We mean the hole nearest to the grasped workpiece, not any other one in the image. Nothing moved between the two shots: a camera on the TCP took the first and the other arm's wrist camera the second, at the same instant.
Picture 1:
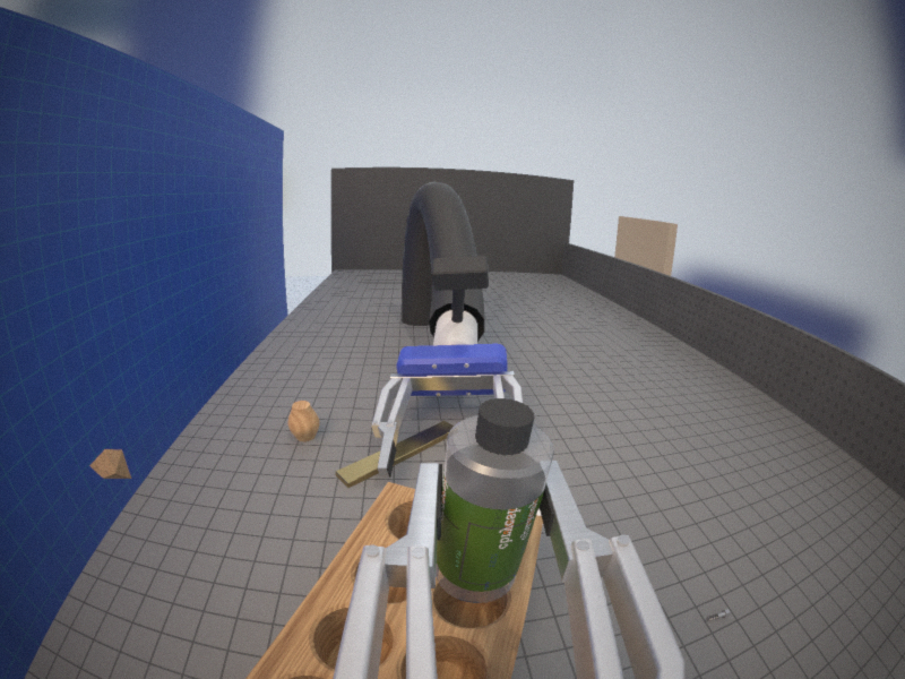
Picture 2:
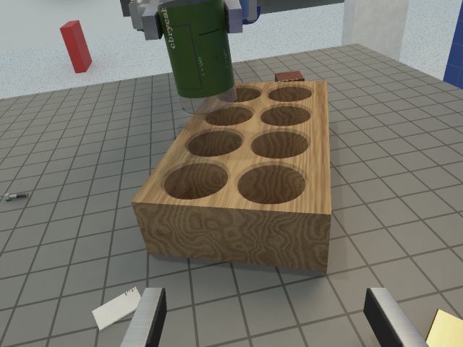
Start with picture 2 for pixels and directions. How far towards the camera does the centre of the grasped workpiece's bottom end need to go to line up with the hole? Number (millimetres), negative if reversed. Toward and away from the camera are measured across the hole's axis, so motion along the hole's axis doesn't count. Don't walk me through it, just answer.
3.5
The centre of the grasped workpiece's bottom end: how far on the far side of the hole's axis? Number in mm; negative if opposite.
3.5
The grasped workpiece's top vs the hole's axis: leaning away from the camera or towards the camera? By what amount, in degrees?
0.5° away
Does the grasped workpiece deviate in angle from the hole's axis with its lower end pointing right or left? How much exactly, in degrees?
2.5° right
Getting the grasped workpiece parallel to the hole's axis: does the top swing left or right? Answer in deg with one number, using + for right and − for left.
2.5
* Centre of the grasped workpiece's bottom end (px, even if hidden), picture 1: (475, 572)
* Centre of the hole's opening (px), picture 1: (470, 595)
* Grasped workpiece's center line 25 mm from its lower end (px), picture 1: (481, 542)
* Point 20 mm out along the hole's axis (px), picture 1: (473, 576)
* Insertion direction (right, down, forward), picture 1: [-0.04, 0.94, 0.34]
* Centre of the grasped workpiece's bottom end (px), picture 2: (209, 104)
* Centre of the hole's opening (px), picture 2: (214, 141)
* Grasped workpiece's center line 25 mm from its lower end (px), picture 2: (202, 70)
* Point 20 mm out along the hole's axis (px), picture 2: (211, 117)
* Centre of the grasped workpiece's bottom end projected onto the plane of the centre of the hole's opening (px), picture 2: (214, 139)
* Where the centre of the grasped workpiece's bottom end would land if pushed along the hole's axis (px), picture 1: (470, 600)
